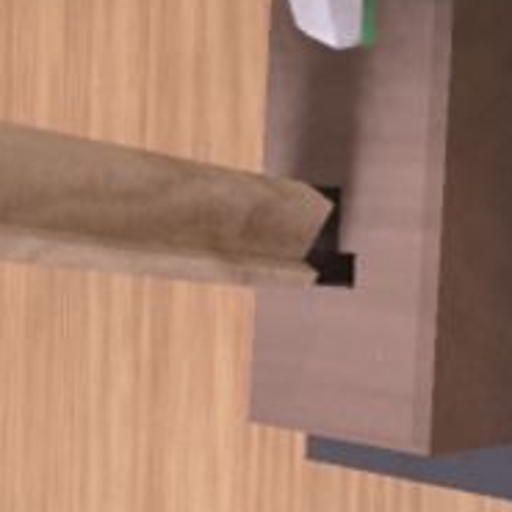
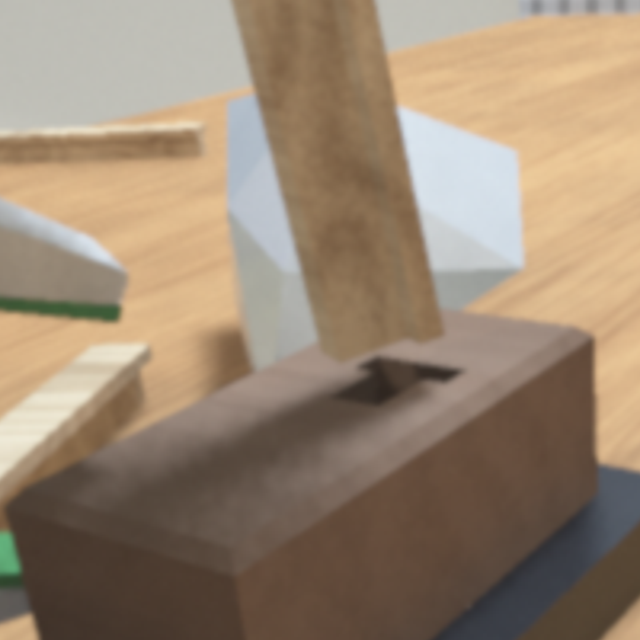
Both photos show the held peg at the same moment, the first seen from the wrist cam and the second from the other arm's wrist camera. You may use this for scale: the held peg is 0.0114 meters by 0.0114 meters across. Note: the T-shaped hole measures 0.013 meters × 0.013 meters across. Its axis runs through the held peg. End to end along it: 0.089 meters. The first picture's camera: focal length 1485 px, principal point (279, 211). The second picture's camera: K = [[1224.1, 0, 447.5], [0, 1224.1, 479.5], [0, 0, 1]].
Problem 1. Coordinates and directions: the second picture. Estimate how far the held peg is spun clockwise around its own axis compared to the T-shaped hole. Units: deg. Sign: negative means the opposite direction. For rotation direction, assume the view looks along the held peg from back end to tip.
29
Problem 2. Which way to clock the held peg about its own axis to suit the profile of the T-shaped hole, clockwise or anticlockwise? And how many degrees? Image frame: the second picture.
anticlockwise, 29°
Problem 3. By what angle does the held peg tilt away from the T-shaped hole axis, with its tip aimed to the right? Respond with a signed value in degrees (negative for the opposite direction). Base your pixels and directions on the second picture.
7
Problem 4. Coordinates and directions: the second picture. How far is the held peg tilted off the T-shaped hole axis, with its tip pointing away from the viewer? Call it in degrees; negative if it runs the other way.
0
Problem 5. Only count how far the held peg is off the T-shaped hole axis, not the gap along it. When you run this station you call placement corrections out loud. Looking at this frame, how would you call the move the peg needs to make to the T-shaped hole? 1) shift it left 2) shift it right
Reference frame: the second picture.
2
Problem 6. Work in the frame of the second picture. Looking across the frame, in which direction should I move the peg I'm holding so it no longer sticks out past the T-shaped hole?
To the right.
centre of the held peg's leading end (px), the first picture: (298, 232)
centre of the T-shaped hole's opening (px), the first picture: (318, 235)
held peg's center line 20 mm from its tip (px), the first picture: (196, 215)
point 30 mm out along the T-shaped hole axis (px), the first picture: (145, 229)
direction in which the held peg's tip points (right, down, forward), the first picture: [0.60, 0.11, 0.79]
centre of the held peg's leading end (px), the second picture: (376, 341)
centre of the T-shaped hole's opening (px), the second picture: (388, 381)
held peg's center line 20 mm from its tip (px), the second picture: (334, 161)
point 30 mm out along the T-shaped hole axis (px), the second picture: (359, 105)
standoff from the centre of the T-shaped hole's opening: 4.8 mm
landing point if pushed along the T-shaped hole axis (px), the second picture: (381, 381)
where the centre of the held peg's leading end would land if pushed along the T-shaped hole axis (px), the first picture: (322, 232)
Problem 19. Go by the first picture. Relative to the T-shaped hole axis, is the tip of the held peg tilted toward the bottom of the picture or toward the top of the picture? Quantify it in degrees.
down, 4°
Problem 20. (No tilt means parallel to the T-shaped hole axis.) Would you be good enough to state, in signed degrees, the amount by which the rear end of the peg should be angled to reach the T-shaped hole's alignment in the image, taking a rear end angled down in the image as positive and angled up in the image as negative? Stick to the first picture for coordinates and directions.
+4°
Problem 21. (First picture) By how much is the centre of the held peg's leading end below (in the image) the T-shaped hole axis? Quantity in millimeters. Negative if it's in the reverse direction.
-0.3
